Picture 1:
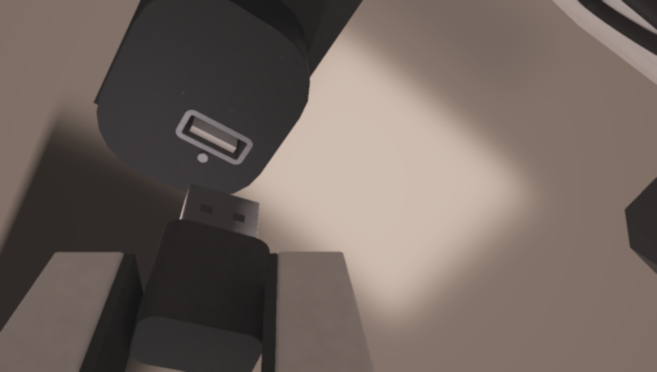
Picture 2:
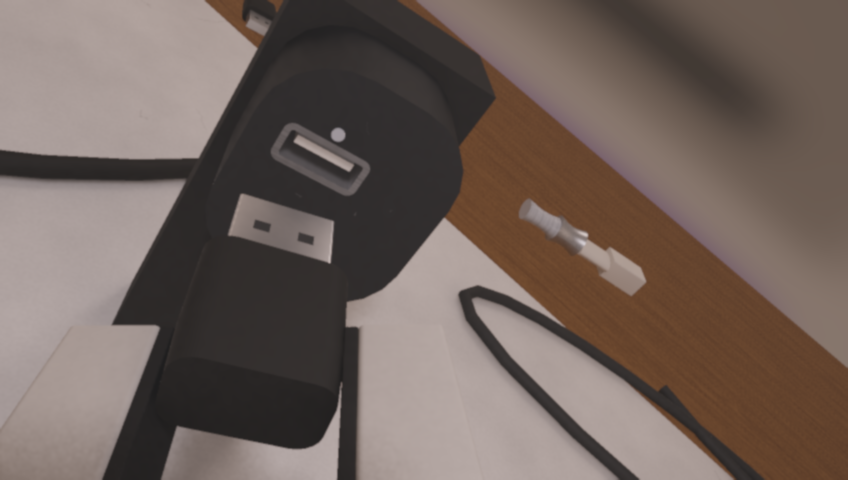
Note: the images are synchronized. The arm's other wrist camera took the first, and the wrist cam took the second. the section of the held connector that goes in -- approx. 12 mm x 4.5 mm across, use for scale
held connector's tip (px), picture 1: (222, 202)
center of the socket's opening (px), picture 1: (214, 138)
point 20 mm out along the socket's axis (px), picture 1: (200, 197)
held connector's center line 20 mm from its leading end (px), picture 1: (207, 289)
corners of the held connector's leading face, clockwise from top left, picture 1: (190, 182), (260, 202), (252, 221), (184, 202)
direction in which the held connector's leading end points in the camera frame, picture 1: [-0.06, -0.57, 0.82]
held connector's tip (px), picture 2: (284, 220)
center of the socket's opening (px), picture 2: (321, 160)
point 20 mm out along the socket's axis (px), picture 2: (311, 235)
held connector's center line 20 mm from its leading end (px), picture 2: (262, 328)
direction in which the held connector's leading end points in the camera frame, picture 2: [-0.06, -0.57, 0.82]
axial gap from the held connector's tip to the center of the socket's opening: 19 mm
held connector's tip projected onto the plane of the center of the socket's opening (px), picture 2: (297, 150)
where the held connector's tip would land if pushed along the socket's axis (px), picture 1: (232, 145)
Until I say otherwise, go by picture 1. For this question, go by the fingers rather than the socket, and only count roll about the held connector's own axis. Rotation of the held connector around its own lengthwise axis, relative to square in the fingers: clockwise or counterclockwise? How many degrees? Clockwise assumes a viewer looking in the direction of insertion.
20° clockwise
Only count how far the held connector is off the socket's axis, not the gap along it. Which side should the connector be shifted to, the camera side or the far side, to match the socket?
The camera side, 1 mm.
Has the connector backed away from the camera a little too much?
Yes
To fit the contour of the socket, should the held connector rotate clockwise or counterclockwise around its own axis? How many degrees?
11° clockwise
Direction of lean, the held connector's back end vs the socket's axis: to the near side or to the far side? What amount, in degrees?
0°
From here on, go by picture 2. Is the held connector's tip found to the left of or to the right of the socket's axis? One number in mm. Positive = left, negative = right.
4
